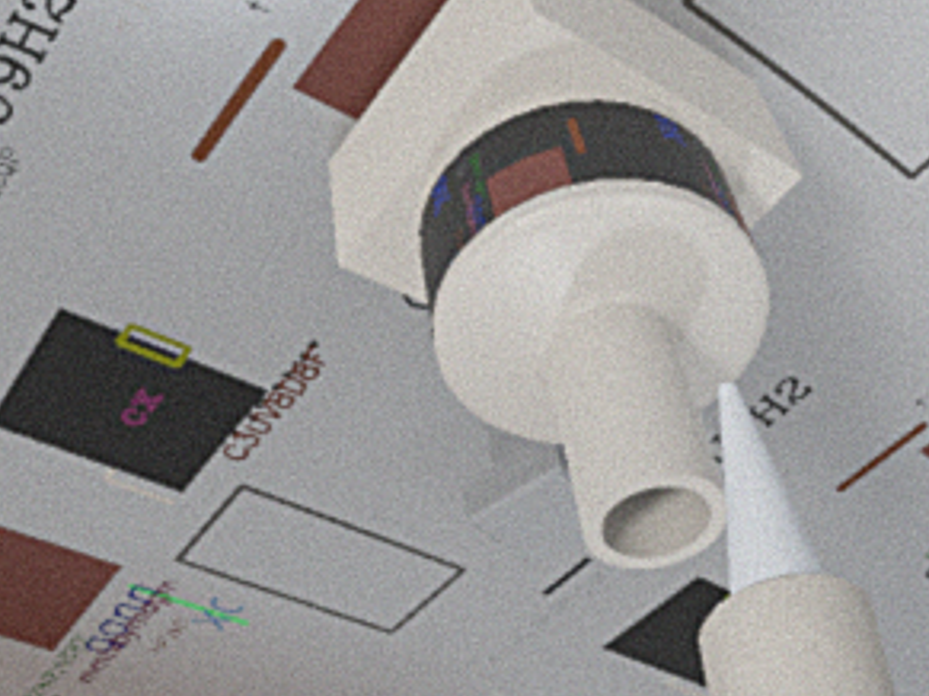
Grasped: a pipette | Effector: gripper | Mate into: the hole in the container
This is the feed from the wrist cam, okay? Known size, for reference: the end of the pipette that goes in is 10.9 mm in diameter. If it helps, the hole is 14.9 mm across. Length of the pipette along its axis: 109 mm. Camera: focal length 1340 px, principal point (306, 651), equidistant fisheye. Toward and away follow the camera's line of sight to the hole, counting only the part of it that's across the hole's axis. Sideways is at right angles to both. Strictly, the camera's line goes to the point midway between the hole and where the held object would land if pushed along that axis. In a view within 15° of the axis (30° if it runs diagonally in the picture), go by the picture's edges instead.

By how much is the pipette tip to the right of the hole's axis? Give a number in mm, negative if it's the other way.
12.9
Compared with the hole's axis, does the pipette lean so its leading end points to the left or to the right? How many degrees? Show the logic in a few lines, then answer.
Leading end at (727, 389)
30 mm back along its center line: (782, 609)
If it were straight, that would be at (795, 605)
The difference has a component of 13.6 px to the left
At about 9.88 px/mm, that's 13.6 / 9.88 = 1.4 mm
Its rear end leans asin(1.4 / 30) = 3° that way, so its leading end points to the right
=> Right, 3°
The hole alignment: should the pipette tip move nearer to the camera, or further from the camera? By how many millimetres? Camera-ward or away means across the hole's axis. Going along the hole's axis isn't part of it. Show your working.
Leading end at (727, 389), hole at (656, 523)
Gap along the axis ≈ 4.4 mm
Pushed straight in, it lands at (718, 362)
Its miss has a component of 137.8 px nearer to the camera
Scale that way ≈ 5.26 px/mm
Offset = 137.8 / 5.26 = 26.2 mm
=> Further, 26.2 mm
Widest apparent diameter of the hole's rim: 112 px
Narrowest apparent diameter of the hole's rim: 69 px
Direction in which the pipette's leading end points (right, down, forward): [0.00, -0.84, 0.54]
